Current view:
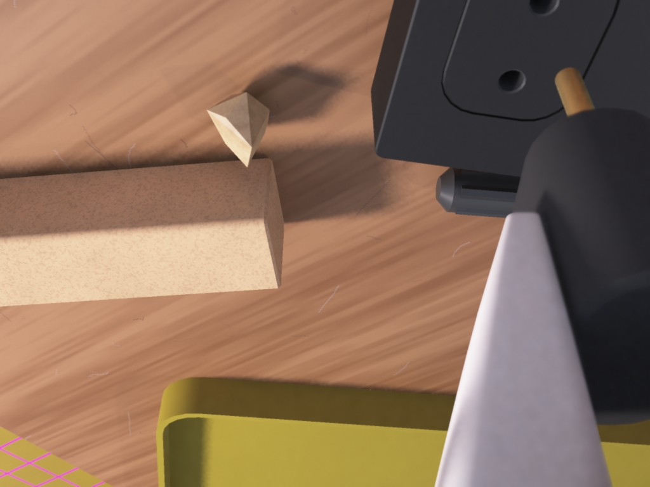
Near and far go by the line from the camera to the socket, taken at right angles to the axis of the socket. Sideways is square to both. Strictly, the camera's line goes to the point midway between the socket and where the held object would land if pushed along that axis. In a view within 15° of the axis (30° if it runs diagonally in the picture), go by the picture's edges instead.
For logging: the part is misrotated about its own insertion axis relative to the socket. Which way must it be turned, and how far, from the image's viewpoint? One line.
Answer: clockwise 10 degrees
